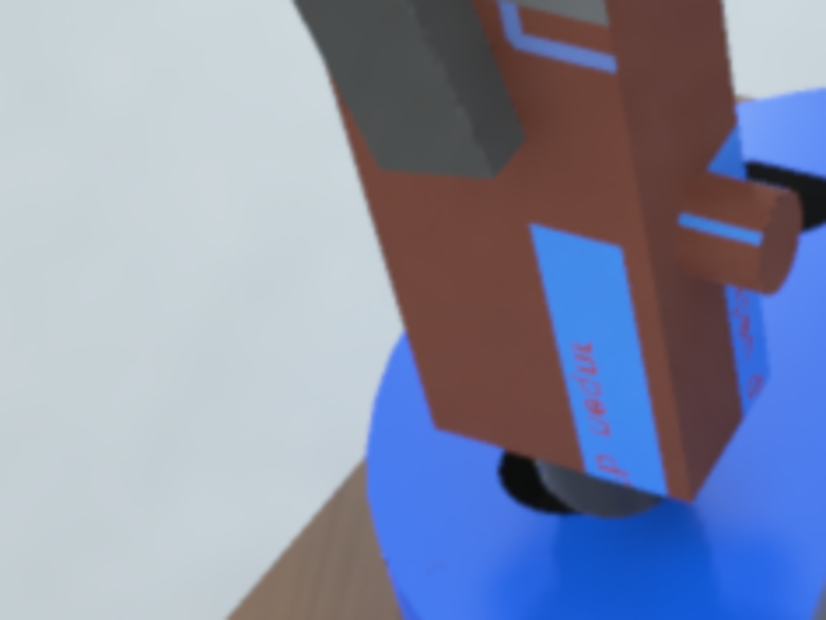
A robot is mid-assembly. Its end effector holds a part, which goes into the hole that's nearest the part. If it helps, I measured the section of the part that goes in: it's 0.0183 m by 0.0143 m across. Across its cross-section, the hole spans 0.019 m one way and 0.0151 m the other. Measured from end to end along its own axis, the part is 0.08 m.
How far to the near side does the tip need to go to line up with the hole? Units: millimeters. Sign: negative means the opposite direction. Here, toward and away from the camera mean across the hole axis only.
-5
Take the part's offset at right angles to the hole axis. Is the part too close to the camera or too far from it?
Too close
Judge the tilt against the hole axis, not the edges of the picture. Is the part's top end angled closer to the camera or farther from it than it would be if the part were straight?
It's angled closer to the camera.
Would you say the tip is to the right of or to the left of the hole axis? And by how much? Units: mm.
right, 5 mm
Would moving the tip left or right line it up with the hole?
left
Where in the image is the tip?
[618, 472]
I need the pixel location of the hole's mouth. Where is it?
[574, 462]
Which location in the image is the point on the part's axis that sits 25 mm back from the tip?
[584, 314]
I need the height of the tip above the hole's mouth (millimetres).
2 mm
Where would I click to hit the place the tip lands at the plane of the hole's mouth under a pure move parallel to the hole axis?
[620, 482]
